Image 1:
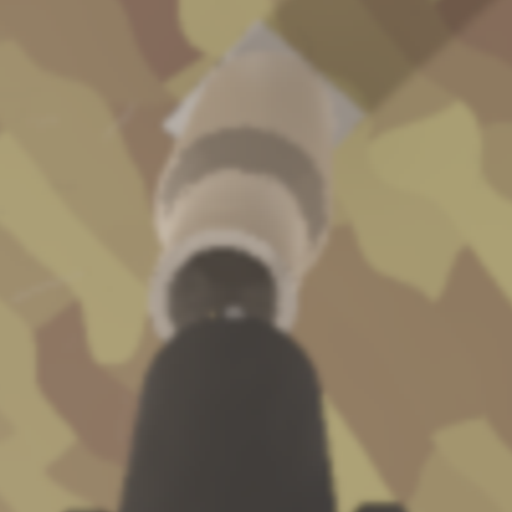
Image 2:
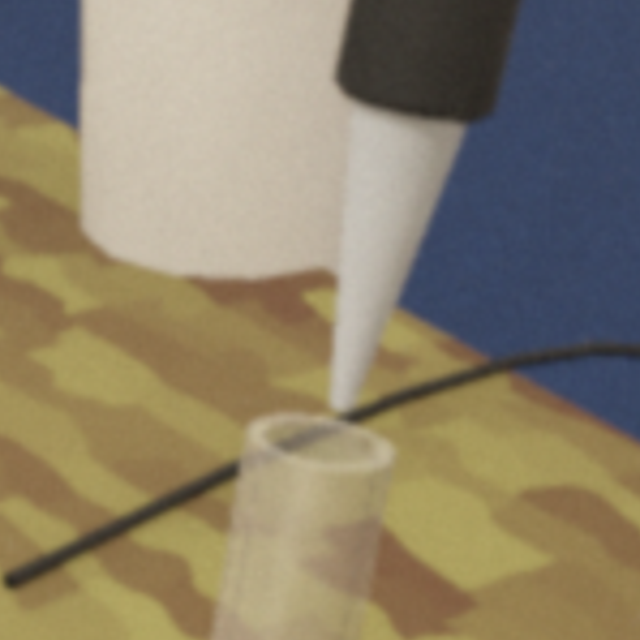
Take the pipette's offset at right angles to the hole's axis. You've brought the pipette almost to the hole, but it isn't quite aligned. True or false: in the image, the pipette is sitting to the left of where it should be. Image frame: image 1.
False
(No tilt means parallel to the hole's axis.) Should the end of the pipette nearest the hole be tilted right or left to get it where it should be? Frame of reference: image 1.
right
